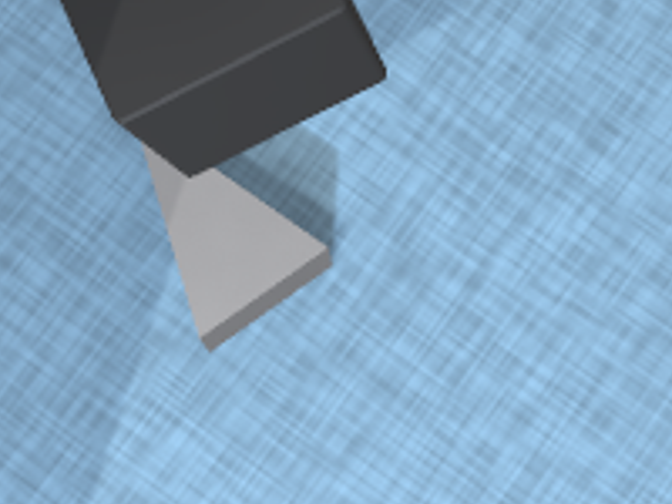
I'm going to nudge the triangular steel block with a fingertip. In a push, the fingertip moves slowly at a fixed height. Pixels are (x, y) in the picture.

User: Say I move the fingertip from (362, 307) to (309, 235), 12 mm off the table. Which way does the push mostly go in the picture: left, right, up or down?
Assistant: up

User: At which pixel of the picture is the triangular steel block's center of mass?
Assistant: (224, 240)

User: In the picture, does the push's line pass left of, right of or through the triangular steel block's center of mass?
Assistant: Right of it

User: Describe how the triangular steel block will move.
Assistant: It slides, and turns counterclockwise by about 20° (seen from above).
